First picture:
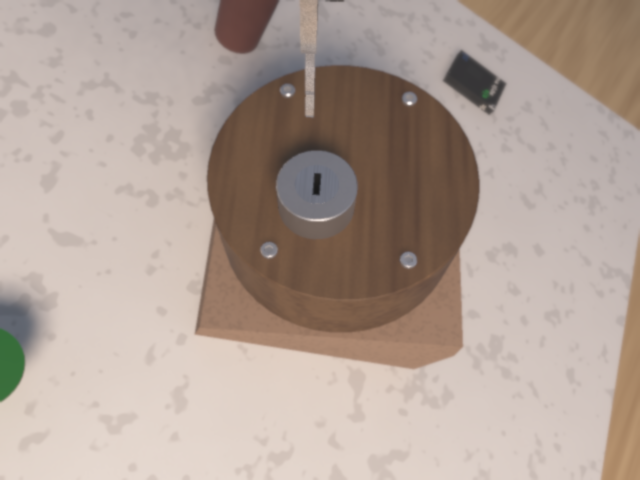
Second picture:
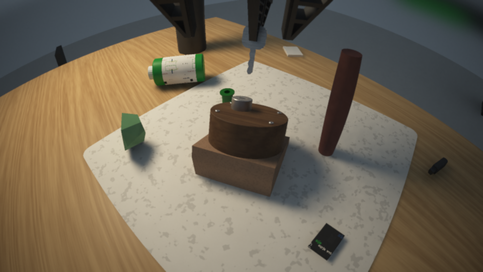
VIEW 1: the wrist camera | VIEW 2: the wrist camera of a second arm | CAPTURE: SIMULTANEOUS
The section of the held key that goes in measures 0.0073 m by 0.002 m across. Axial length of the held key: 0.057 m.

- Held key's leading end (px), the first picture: (309, 113)
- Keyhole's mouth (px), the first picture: (316, 184)
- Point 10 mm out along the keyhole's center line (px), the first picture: (317, 166)
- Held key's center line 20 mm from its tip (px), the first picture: (310, 56)
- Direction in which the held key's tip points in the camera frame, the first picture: [-0.02, 0.43, 0.90]
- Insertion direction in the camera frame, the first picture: [-0.02, 0.41, 0.91]
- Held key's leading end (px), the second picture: (248, 74)
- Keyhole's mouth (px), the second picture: (242, 98)
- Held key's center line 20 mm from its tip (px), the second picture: (251, 57)
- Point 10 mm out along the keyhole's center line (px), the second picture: (243, 89)
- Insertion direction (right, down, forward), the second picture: [-0.12, 0.92, 0.38]
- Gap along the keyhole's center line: 29.1 mm
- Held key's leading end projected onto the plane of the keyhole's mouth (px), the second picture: (245, 98)
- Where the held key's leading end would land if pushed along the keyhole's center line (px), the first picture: (309, 173)

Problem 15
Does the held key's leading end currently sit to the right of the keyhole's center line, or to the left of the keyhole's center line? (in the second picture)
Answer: Right

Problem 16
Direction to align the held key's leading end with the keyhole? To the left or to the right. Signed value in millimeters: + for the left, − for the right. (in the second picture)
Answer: 4.0

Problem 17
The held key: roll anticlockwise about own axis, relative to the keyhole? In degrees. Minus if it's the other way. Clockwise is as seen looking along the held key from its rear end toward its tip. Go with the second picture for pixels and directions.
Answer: 3

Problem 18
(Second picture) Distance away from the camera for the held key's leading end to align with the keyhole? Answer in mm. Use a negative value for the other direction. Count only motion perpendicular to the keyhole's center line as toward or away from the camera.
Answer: -1.2

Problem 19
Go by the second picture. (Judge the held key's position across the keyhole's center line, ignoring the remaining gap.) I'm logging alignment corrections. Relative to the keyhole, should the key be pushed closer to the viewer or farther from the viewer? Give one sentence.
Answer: It should be pushed closer to the viewer.

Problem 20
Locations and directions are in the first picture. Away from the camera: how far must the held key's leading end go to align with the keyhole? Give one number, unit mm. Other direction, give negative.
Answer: -3.6

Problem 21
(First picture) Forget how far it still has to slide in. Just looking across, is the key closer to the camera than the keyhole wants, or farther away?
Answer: farther away
